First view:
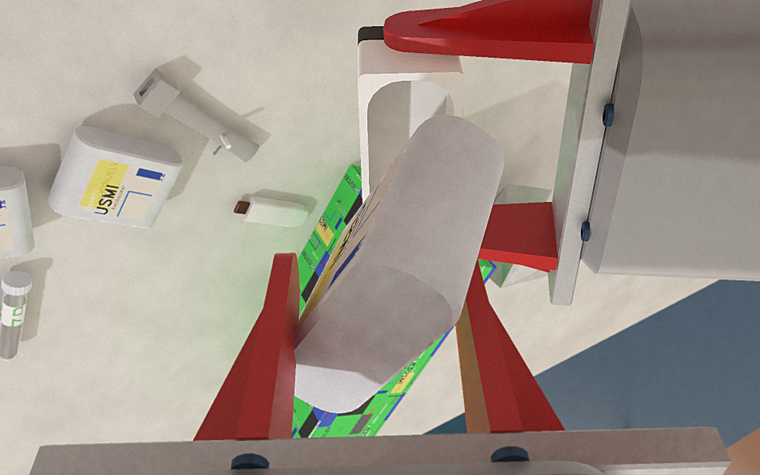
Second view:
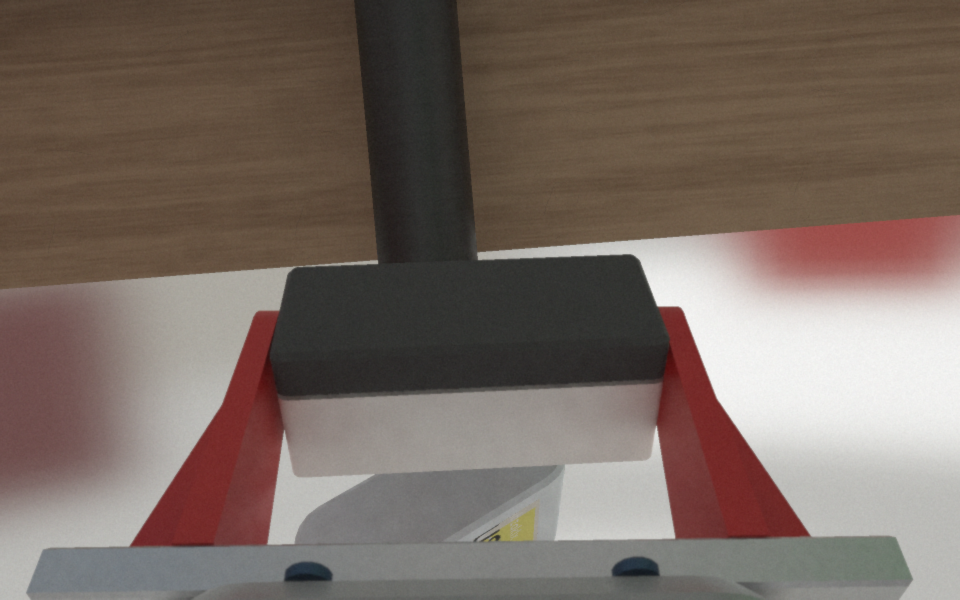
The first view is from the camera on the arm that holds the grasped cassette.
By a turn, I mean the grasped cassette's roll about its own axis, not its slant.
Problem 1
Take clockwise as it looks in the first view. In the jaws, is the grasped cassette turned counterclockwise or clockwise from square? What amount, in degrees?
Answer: 27.7° clockwise

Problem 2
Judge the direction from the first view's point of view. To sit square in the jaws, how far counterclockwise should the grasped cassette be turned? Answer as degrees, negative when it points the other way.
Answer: +27.7
